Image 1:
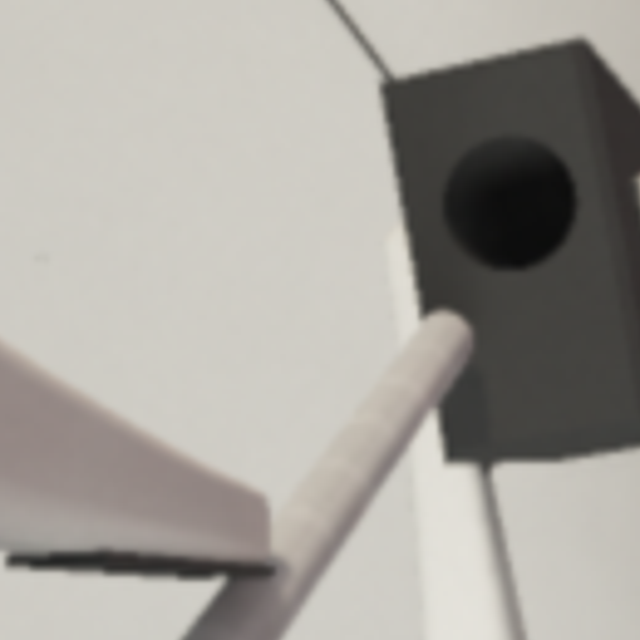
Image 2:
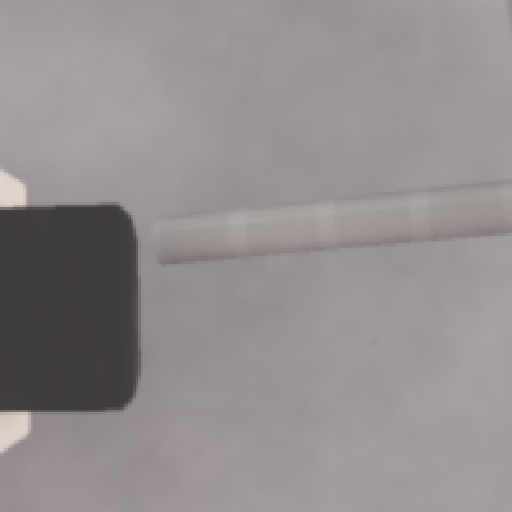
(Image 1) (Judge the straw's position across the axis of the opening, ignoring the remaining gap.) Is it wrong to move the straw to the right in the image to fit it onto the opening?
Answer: No
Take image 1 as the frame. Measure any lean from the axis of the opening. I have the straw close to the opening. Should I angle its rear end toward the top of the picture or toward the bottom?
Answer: Top
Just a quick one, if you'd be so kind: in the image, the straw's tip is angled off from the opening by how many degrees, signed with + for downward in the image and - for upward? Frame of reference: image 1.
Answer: -20.8°
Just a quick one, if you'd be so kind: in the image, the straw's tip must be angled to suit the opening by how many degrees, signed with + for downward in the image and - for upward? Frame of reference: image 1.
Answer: +20.8°
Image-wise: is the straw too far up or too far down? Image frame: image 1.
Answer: Too far down
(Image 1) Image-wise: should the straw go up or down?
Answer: Up
